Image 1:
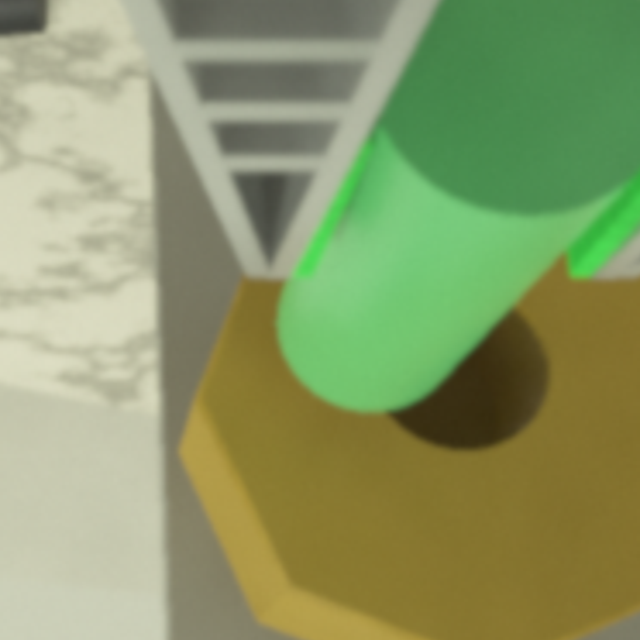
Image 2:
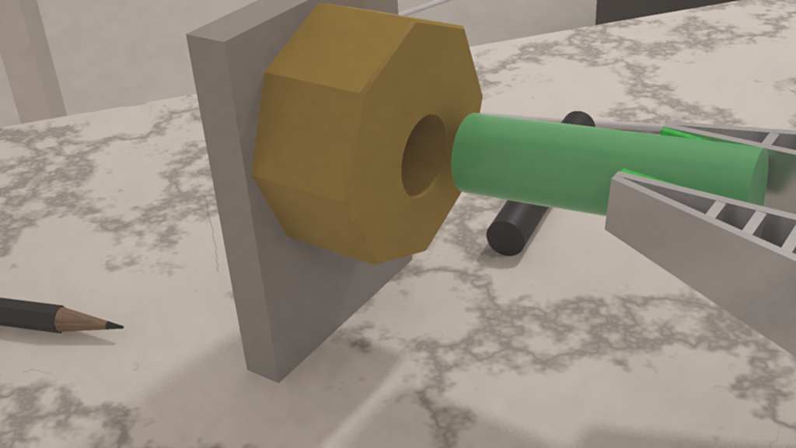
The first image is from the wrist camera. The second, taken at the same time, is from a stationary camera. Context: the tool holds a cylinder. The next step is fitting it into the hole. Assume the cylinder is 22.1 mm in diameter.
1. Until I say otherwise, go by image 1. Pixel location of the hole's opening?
(458, 362)
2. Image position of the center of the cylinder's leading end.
(368, 322)
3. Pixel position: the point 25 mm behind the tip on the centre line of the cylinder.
(403, 266)
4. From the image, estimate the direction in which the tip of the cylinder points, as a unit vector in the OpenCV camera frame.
[0.08, 0.23, 0.97]
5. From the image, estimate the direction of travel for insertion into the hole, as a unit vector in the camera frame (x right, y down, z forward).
[0.04, 0.30, 0.95]
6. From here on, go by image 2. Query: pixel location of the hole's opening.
(424, 156)
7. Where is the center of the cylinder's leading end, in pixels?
(470, 152)
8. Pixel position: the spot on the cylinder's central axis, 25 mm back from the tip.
(555, 165)
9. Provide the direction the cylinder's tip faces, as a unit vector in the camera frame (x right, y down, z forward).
[-0.85, -0.17, 0.50]
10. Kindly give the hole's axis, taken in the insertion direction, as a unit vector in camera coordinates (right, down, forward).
[-0.84, -0.25, 0.49]
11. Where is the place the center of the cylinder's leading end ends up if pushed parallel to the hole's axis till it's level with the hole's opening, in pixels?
(448, 147)
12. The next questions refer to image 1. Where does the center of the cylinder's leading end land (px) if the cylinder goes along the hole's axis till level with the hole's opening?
(358, 340)
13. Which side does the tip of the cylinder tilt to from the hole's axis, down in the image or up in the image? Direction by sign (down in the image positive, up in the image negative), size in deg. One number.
-4.2
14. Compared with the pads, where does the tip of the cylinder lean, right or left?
Right
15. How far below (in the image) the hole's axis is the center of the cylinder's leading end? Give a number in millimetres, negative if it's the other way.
-3
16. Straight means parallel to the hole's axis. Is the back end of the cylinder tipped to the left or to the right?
left
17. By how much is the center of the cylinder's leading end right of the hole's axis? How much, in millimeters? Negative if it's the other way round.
-12
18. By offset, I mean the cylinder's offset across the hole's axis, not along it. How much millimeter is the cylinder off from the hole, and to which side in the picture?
12 mm to the left
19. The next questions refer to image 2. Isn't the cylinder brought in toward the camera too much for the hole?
No
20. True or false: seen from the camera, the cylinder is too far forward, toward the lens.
False
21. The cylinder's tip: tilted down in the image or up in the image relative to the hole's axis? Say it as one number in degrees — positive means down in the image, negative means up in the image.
4.9
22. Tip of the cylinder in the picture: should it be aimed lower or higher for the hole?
higher
